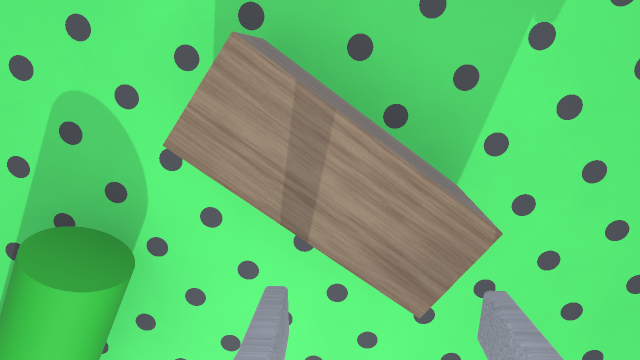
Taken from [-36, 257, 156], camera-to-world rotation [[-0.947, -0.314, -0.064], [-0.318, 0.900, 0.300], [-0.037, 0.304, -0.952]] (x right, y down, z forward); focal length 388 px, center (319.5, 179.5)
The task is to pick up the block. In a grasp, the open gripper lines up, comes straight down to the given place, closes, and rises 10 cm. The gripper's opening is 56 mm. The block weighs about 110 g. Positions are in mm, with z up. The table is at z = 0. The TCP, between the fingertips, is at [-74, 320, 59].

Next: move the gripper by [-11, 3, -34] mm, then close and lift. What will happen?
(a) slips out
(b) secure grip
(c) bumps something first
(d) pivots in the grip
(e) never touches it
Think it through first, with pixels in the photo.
Open fingertips: [324, 269] and [472, 272]
Their height above the table: 24 mm
Way in: clear.
The fingers overlap it by 23 mm from their tips.
They meet a corner or a slope.
That's too steep for friction to hold.
Answer: a

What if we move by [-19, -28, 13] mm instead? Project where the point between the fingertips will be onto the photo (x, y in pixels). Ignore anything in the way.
[504, 277]

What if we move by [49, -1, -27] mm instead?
[243, 222]
